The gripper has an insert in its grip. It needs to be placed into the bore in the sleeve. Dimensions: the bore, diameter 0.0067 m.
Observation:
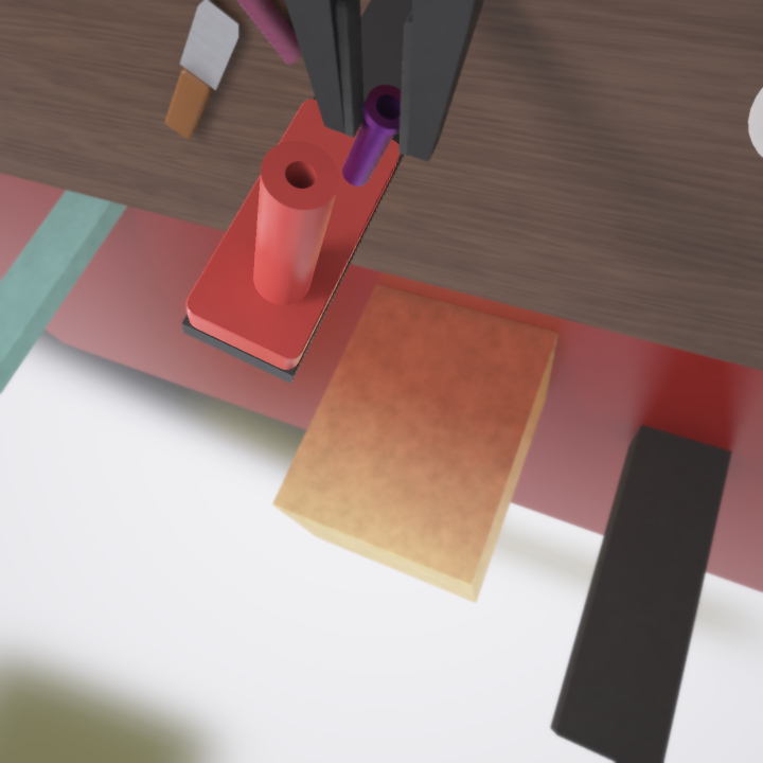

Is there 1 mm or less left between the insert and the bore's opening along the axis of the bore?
yes
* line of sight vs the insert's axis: 29°
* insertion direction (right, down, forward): [-0.22, 0.26, 0.94]
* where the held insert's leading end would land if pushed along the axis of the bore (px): (356, 174)
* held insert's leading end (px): (356, 172)
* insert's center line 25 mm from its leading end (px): (387, 109)
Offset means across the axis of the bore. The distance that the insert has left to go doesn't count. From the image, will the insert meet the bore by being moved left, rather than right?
Yes
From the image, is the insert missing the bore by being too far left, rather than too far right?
No
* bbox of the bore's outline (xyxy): [284, 161, 316, 188]
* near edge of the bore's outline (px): (297, 187)
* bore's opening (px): (300, 174)
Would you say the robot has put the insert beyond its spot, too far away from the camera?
Yes
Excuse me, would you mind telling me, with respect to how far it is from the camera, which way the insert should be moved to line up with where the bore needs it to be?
Nearer the camera
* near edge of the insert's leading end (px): (353, 185)
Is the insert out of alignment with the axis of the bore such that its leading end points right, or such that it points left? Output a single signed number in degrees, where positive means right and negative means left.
-4
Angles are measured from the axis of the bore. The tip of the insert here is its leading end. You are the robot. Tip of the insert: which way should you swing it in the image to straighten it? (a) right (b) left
a
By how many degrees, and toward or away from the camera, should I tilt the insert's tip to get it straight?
7 degrees, toward the camera.
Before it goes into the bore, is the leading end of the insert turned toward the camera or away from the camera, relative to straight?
away
